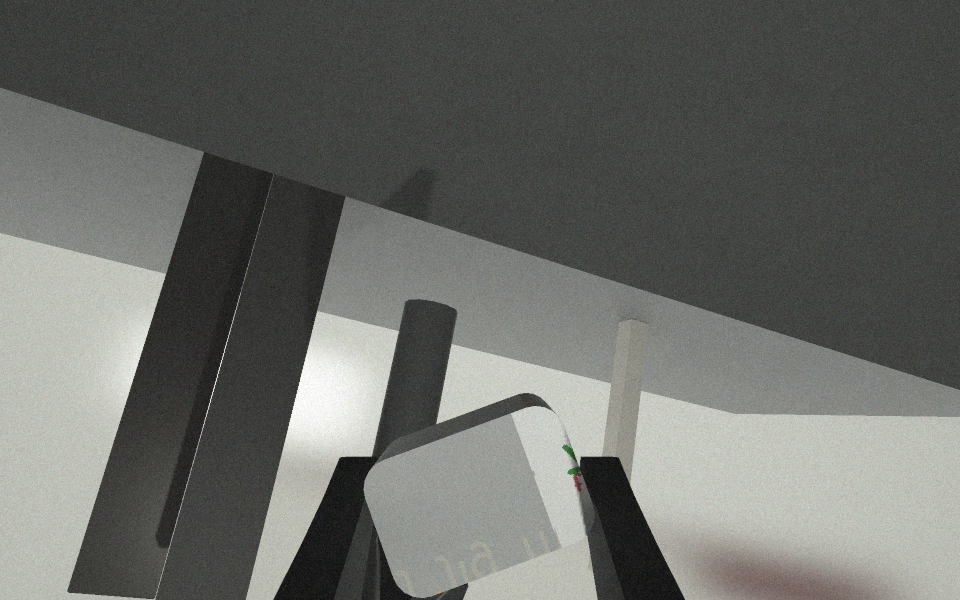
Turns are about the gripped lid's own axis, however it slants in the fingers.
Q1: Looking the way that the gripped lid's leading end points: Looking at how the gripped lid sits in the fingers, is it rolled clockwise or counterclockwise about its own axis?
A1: Counterclockwise
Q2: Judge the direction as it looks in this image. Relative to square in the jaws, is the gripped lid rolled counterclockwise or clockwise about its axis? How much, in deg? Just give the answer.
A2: 20° counterclockwise
